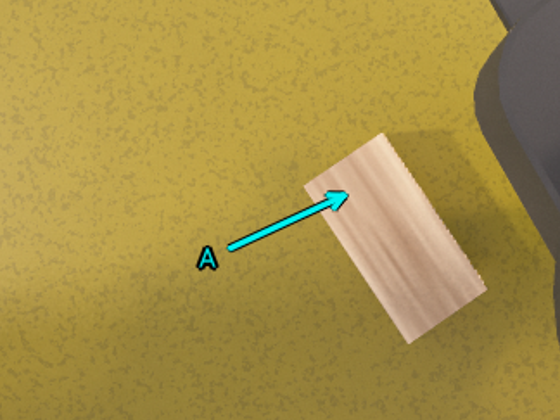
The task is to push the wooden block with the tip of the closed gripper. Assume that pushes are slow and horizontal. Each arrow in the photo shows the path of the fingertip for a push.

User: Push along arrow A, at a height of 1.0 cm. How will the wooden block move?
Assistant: It slides, and turns clockwise by about 15° (seen from above).
